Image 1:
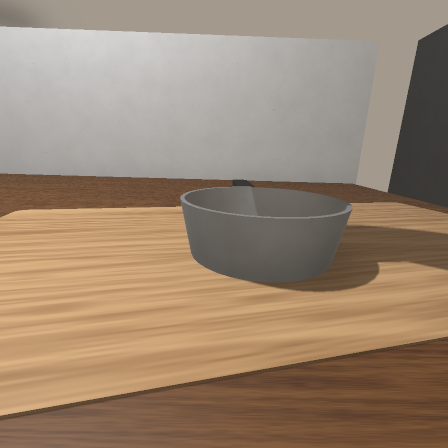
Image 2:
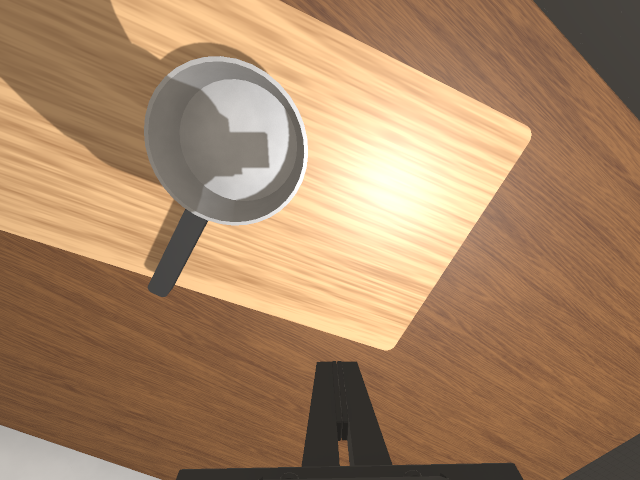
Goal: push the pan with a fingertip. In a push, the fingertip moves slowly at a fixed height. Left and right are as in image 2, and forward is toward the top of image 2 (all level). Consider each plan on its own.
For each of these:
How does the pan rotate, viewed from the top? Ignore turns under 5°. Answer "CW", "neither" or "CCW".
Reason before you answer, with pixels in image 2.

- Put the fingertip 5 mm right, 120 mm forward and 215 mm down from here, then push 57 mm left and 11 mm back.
Center of mass: (232, 153)
Path: (328, 96) to (269, 109)
Looking along the push, its line passes 32 mm right of the center of mass.
Pushing on the right turns it counterclockwise.
Answer: CCW

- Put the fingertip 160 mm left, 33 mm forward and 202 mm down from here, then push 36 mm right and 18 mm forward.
Center of mass: (232, 153)
Path: (167, 190) to (199, 172)
The line of the push goes through the center of mass.
That leaves almost no lever to turn it.
Answer: neither

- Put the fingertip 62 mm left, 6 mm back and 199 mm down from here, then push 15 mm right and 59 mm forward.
Center of mass: (232, 153)
Path: (265, 226) to (276, 171)
Looking along the push, its line passes 45 mm right of the center of mass.
Pushing on the right turns it counterclockwise.
Answer: CCW

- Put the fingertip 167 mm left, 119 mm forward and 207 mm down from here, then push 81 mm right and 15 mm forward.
Center of mass: (232, 153)
Path: (142, 98) to (228, 80)
Looking along the push, its line passes 62 mm left of the center of mass.
Pushing on the left turns it clockwise.
Answer: CW

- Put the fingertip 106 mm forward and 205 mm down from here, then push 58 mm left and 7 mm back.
Center of mass: (232, 153)
Path: (323, 112) to (262, 121)
Looking along the push, its line passes 25 mm right of the center of mass.
Pushing on the right turns it counterclockwise.
Answer: CCW
